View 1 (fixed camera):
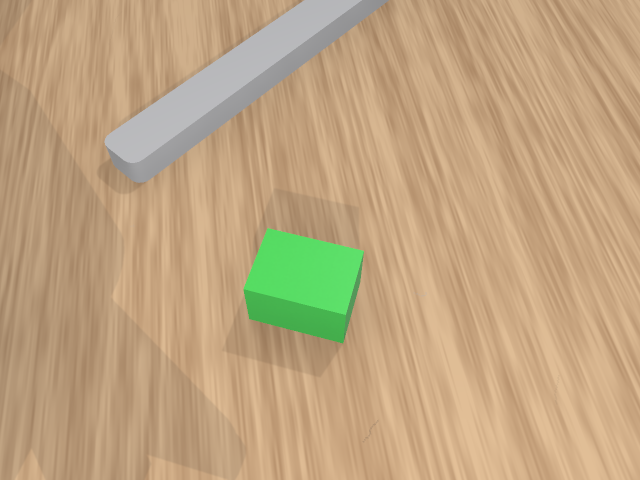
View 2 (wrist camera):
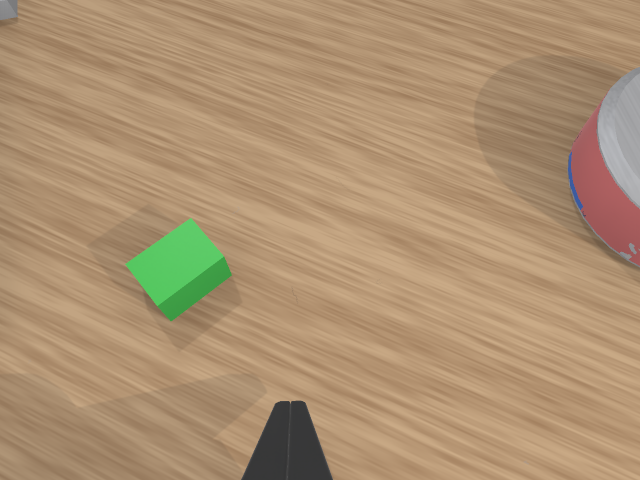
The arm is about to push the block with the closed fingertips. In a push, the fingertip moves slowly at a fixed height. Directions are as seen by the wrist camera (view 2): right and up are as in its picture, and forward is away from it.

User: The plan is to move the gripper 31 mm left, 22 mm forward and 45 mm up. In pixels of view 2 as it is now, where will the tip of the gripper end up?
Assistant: (208, 262)

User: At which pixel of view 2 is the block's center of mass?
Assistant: (180, 269)

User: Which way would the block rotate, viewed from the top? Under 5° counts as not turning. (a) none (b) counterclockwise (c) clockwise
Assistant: b
